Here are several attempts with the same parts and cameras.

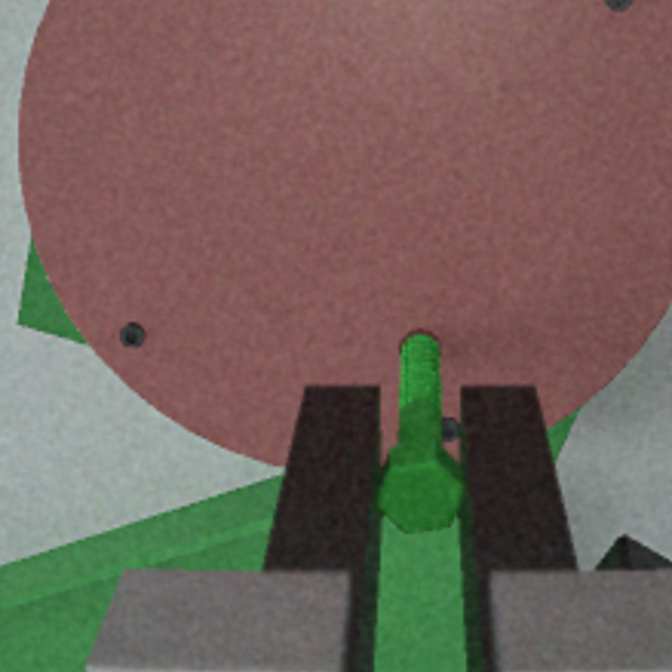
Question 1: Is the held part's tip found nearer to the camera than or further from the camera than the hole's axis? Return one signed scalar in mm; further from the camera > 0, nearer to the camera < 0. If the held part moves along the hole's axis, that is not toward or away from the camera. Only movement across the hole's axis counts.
0.0
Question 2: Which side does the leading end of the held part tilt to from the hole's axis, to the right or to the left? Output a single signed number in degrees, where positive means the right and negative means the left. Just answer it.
0.0
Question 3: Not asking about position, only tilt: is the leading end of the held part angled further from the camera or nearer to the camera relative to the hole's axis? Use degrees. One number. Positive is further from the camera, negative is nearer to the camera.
0.0
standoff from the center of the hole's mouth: 1.0 mm

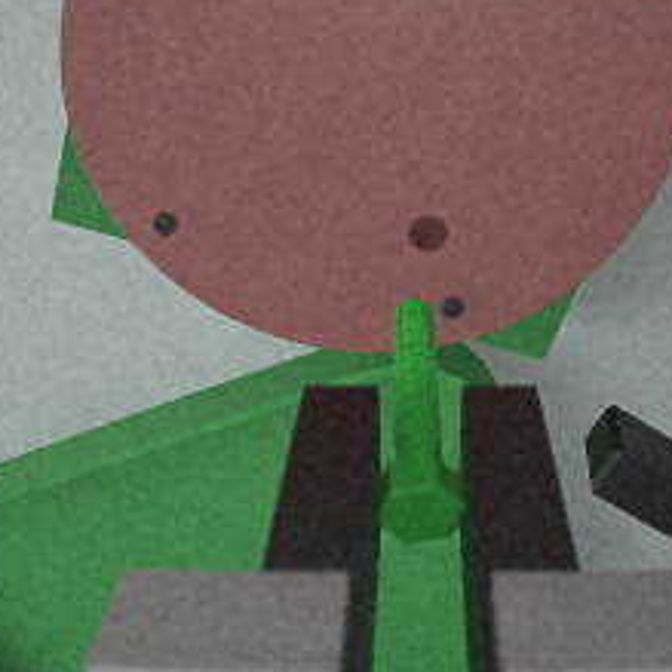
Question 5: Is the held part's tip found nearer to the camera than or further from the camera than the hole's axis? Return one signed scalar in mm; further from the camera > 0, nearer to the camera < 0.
3.2
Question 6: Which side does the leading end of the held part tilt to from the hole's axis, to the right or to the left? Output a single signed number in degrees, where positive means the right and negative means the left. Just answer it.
-1.4
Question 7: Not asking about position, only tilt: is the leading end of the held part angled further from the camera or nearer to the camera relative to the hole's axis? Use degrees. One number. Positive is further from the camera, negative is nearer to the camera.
-7.1
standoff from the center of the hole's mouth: 23.4 mm

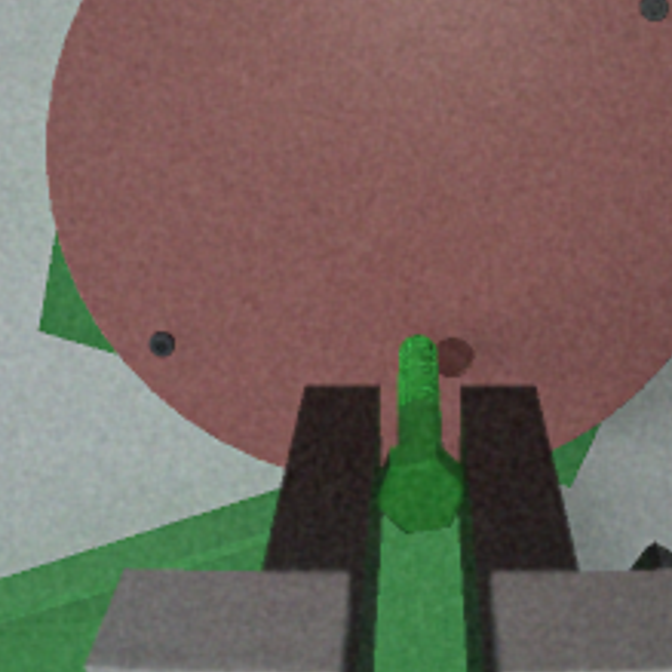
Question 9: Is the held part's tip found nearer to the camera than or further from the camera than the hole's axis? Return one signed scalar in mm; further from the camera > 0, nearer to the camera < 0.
-1.4
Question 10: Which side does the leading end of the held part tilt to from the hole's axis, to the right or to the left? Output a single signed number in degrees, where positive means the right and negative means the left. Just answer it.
-0.3
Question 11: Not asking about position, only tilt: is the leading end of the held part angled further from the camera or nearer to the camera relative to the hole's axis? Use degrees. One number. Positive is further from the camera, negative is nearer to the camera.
0.0
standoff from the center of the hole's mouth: 0.2 mm

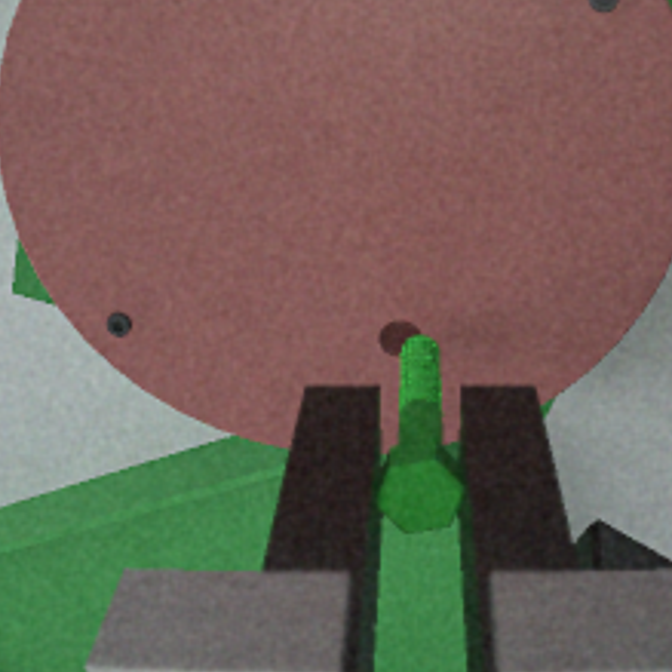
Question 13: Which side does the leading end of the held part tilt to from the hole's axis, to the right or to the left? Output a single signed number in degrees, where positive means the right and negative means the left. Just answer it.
-1.0
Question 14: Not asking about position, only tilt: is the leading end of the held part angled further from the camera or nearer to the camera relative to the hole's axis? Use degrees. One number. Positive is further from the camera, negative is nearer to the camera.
8.1
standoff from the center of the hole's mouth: 3.3 mm

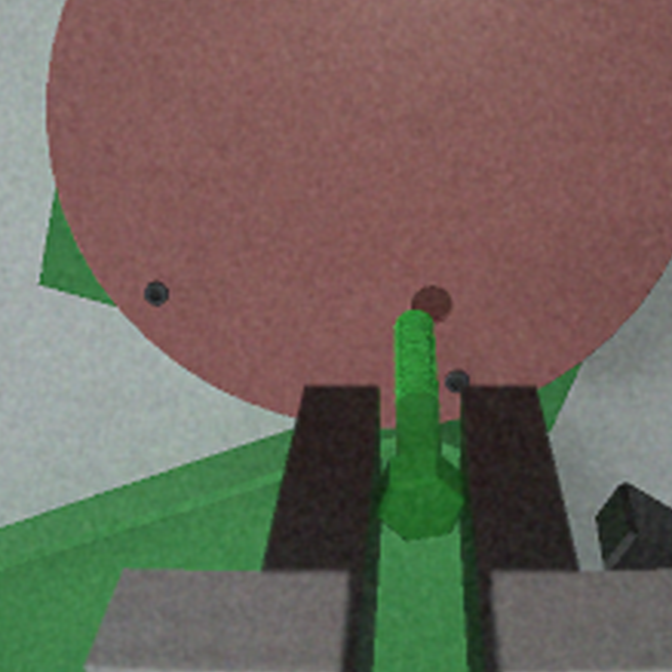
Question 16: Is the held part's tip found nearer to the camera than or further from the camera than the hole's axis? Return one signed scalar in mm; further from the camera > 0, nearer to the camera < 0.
-1.6
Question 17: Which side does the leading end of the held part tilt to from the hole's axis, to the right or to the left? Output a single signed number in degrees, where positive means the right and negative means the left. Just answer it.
-0.8
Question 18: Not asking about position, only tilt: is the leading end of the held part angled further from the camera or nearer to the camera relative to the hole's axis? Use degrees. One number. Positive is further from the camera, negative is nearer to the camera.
-6.3
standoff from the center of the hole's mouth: 11.2 mm
